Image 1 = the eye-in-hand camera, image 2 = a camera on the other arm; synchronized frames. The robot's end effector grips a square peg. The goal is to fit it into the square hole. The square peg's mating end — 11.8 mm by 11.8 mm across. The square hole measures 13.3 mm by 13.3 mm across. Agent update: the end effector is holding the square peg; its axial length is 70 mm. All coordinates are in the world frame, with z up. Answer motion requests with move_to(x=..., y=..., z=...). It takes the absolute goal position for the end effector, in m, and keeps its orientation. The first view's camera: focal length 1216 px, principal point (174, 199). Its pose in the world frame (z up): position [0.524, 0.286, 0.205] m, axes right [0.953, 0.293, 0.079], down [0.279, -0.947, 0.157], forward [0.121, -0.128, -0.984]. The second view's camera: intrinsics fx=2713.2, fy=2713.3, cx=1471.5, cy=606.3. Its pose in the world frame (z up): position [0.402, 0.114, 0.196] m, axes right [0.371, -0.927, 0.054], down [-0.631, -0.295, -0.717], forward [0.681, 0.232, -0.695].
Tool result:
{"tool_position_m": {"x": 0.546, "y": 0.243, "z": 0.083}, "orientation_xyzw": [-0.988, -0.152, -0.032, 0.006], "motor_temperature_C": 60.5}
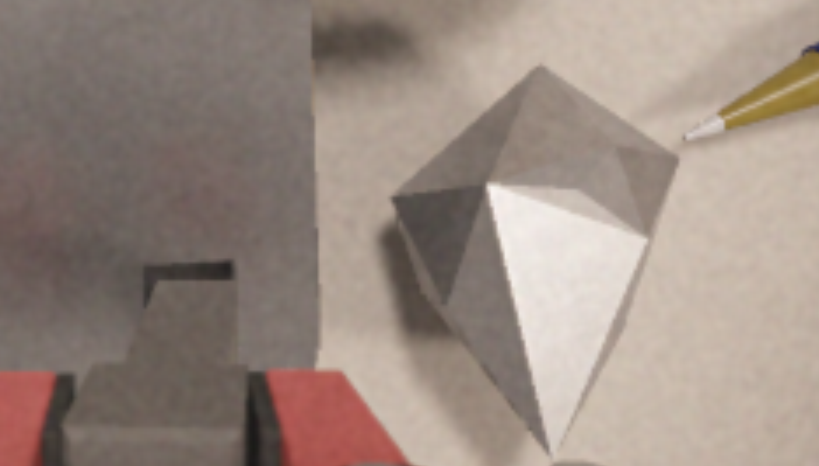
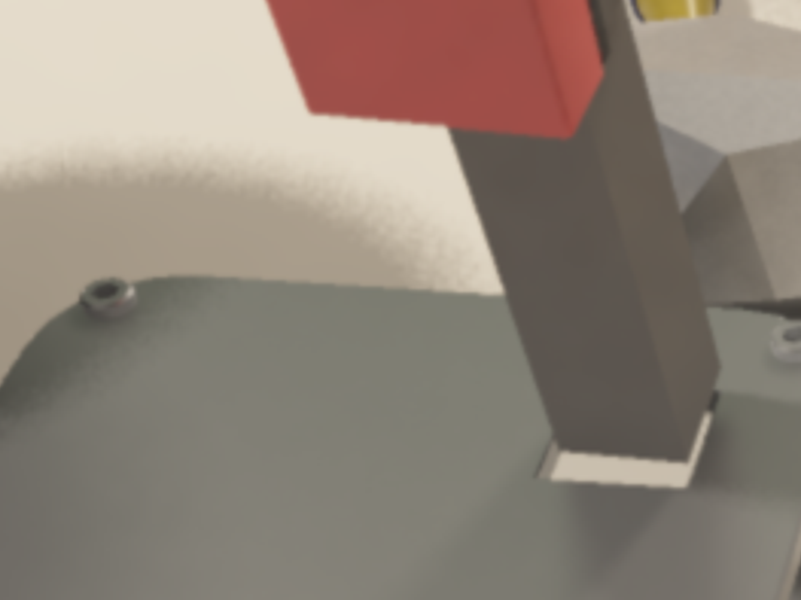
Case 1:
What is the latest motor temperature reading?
60.5 C
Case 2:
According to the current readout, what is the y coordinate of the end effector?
0.243
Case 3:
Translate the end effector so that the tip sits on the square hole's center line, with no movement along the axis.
move_to(x=0.545, y=0.244, z=0.083)
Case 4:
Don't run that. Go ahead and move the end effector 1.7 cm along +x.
move_to(x=0.563, y=0.243, z=0.083)
